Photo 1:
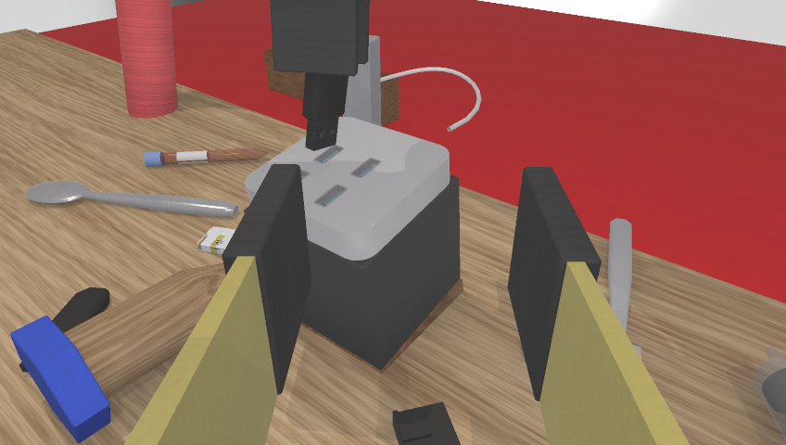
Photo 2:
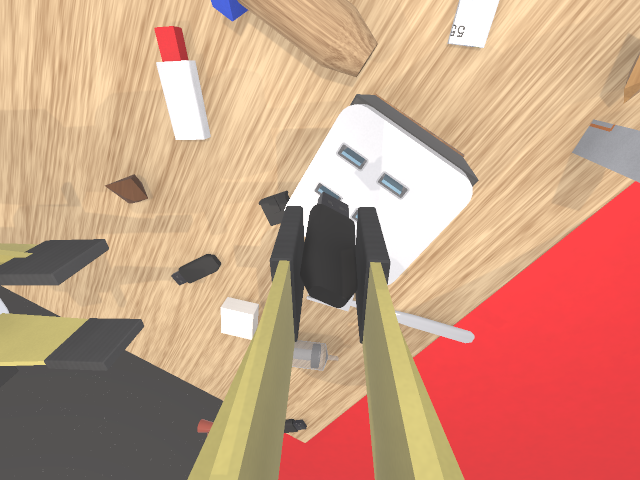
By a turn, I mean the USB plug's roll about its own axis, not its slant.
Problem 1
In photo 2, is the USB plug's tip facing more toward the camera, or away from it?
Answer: Away
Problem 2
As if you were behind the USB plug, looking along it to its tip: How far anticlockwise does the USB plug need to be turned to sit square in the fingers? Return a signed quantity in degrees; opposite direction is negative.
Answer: 30
